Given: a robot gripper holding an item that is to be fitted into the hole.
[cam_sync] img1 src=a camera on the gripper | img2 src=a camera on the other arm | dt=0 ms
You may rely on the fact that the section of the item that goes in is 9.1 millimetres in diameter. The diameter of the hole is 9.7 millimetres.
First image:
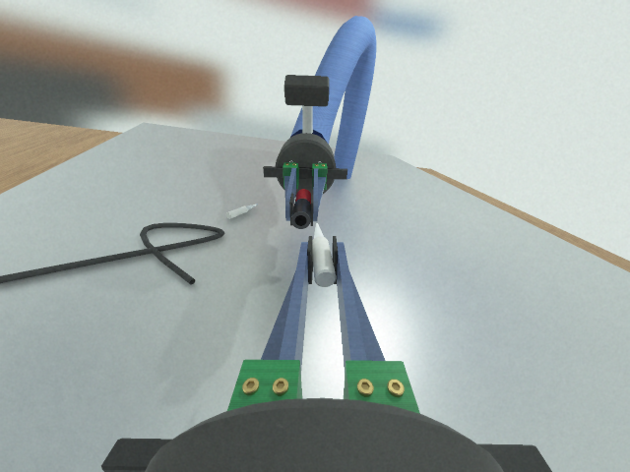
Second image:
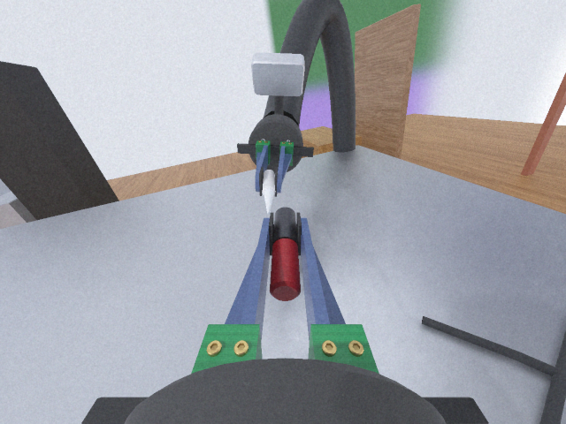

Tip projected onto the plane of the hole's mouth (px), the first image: [316, 222]
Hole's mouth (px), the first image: [300, 220]
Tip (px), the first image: [316, 224]
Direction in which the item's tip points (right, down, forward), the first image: [-0.07, -0.45, 0.89]
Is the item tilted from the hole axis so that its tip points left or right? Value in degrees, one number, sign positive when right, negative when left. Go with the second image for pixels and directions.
3
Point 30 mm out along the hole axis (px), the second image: [285, 195]
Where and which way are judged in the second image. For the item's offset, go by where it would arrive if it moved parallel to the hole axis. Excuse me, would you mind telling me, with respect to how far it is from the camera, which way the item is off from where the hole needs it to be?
Too far from the camera
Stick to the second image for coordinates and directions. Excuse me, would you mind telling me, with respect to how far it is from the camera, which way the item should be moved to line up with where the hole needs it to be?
Nearer the camera
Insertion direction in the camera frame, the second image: [0.00, 0.57, -0.82]
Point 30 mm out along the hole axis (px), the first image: [298, 237]
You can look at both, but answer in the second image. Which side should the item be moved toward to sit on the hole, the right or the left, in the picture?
right
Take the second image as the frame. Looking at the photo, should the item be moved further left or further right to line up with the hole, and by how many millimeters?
Further right, 13.1 mm
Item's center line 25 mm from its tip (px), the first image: [319, 238]
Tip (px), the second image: [268, 213]
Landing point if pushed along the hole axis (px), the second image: [268, 216]
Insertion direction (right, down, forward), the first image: [-0.01, -0.45, 0.89]
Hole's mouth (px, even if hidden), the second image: [285, 215]
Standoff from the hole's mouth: 3.9 mm
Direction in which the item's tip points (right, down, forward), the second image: [0.05, 0.57, -0.82]
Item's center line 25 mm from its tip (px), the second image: [268, 197]
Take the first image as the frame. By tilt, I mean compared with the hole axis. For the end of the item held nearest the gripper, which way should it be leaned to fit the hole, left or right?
left
